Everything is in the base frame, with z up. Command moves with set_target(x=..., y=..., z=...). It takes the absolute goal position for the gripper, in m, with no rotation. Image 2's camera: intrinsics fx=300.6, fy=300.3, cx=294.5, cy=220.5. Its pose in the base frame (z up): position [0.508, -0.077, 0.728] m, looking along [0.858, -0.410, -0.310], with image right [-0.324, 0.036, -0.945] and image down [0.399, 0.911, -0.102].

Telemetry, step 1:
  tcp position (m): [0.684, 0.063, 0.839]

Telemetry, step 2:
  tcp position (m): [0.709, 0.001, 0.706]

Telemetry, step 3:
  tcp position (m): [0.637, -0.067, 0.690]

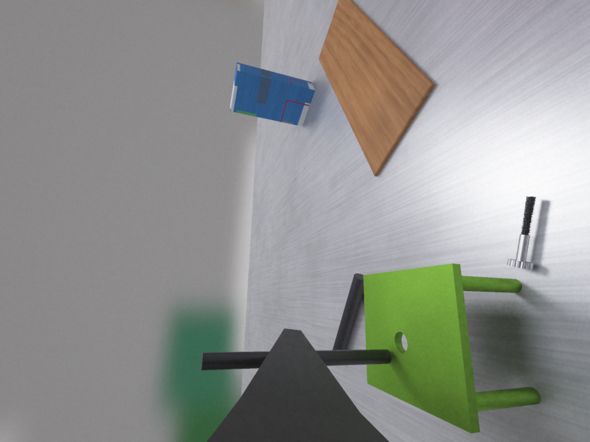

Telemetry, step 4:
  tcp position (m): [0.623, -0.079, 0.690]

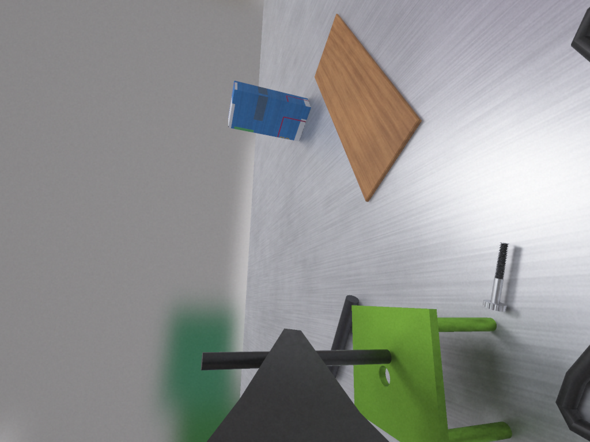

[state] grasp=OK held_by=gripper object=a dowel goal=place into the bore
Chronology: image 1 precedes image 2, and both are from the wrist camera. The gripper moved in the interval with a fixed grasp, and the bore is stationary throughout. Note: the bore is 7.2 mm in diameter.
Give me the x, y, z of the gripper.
[0.623, -0.079, 0.690]
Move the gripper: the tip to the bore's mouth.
set_target(x=0.629, y=-0.072, z=0.689)
